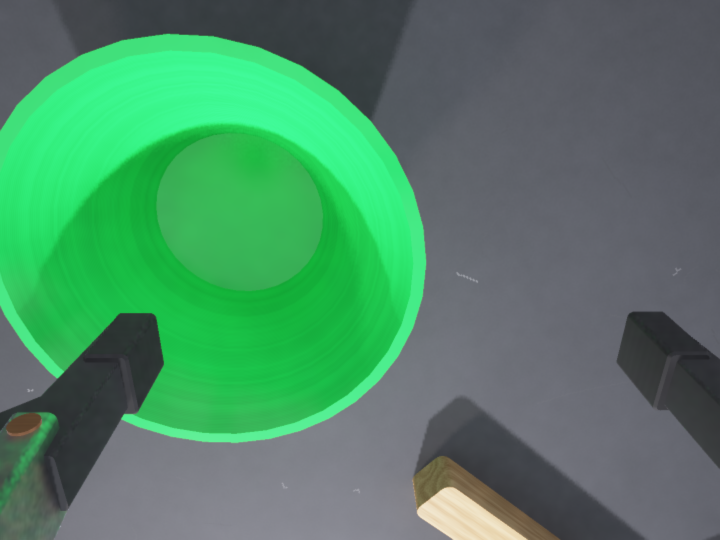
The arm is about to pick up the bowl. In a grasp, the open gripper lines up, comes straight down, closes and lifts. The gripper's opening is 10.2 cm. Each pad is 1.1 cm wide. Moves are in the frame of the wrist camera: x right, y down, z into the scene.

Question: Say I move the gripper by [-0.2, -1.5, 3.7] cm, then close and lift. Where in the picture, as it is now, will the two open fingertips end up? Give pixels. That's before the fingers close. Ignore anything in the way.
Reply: [200, 271] and [550, 271]

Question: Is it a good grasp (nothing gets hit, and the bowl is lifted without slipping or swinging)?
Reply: No.
